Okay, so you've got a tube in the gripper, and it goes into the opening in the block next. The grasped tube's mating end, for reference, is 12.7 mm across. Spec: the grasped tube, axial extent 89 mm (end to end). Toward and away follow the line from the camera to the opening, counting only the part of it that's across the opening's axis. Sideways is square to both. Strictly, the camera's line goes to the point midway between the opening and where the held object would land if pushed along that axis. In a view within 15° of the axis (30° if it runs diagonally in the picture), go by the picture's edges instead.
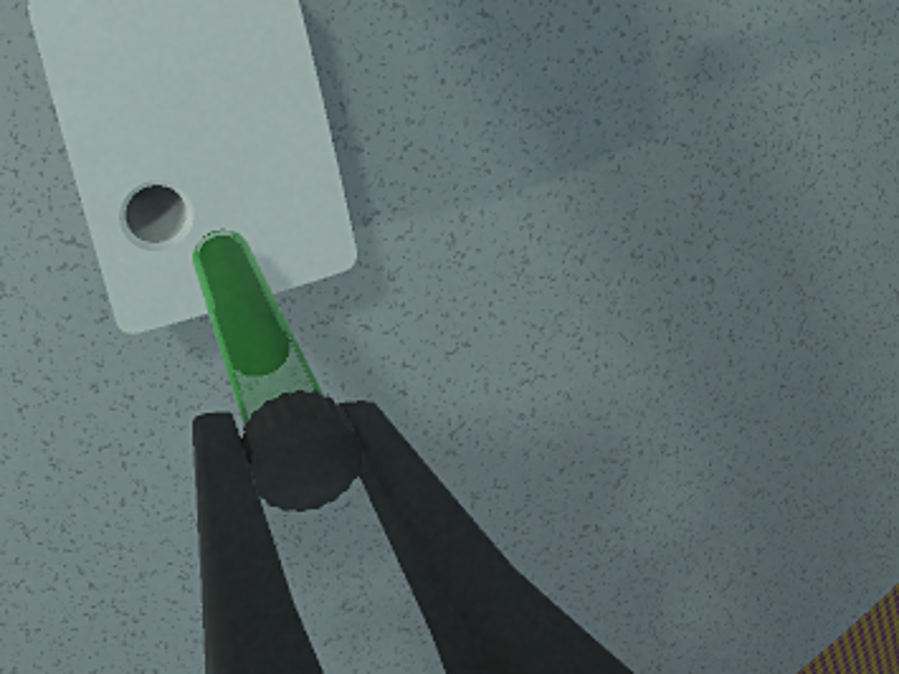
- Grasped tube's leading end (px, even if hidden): x=221, y=255
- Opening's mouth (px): x=156, y=216
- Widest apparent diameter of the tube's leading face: 53 px
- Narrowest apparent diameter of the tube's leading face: 48 px
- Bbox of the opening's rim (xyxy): [126, 187, 187, 244]
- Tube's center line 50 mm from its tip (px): x=259, y=351
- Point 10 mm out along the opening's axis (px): x=161, y=229
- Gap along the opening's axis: 21.8 mm
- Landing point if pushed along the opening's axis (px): x=205, y=225
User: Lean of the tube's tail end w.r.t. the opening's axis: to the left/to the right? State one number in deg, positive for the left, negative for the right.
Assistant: 2
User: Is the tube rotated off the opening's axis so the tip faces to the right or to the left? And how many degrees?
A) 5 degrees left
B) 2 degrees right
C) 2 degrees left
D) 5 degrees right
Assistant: B
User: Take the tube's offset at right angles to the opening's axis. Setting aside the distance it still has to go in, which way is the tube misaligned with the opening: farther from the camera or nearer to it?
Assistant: Farther
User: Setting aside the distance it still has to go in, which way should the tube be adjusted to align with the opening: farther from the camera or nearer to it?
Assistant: Nearer
